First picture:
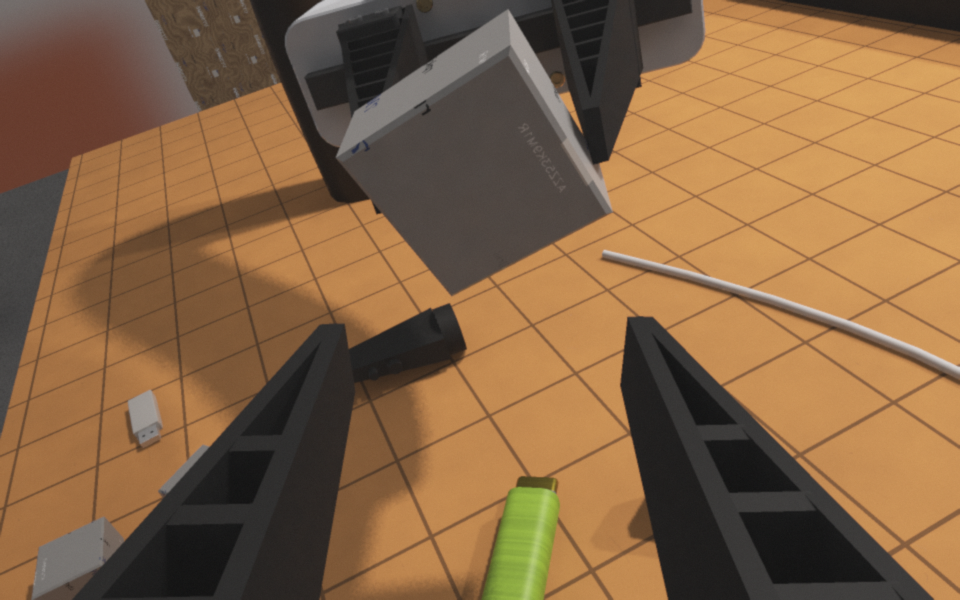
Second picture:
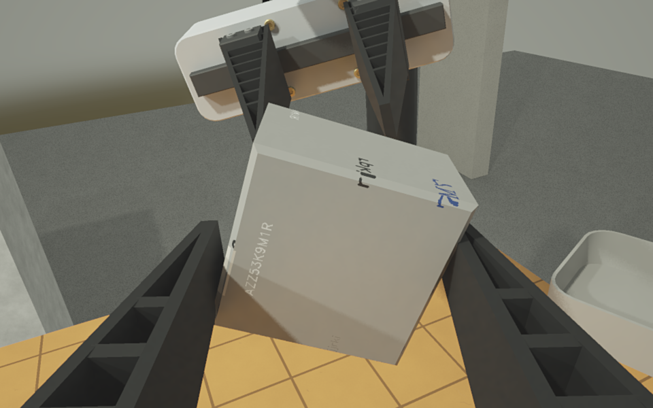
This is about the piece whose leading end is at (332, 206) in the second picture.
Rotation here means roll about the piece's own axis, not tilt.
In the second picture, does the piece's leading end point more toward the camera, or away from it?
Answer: Away
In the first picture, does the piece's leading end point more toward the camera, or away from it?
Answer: Toward
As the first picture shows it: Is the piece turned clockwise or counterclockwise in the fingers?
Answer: Counterclockwise
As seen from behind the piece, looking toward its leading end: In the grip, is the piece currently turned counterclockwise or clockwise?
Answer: Clockwise
